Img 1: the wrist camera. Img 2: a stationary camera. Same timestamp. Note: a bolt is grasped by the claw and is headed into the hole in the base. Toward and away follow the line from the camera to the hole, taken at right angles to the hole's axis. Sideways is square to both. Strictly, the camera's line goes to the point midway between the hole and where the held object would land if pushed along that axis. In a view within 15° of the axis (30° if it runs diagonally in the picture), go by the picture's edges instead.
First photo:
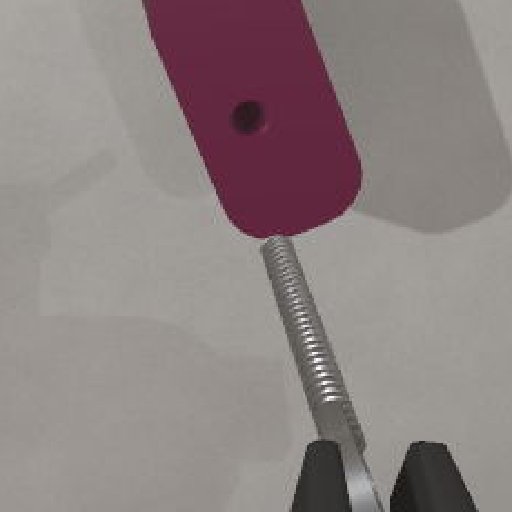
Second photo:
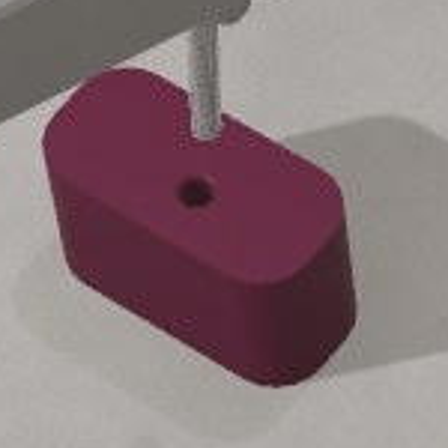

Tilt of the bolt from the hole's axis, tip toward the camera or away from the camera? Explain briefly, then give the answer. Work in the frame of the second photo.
Tip at (206, 128)
20 mm back along its center line: (203, 49)
If it were straight, that would be at (191, 36)
The difference has a component of 14.0 px toward the camera
At about 6.4 px/mm, that's 14.0 / 6.4 = 2.2 mm
Its tail end leans asin(2.2 / 20) = 6° that way, so its tip points away from the camera
Answer: Away
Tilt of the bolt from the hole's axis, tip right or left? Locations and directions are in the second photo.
Left
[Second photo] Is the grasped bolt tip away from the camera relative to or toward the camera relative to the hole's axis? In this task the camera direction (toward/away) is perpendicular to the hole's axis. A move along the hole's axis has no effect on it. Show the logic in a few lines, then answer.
The second photo: tip at (206, 128), hole at (196, 191)
The first photo: tip at (276, 247), hole at (250, 118)
Let g be the gap along the axis, d the offset away from the second photo's camera, and s the offset to the right in the second photo
s ≈ 2.6 mm
In the second photo it looks 7.7 mm out along the axis: 0.58 g + 0.82 d = 7.7
In the first photo it looks 15.1 mm out along the axis: 0.35 g - 0.61 d + 0.71 s = 15.1
Solving: g = 24.3 mm, d = -7.8 mm
Answer: Toward
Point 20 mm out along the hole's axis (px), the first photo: (276, 171)
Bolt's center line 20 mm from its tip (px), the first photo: (313, 357)
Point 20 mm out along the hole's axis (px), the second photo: (182, 104)
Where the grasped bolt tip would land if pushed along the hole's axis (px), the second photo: (223, 234)
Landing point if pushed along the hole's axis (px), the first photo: (245, 172)
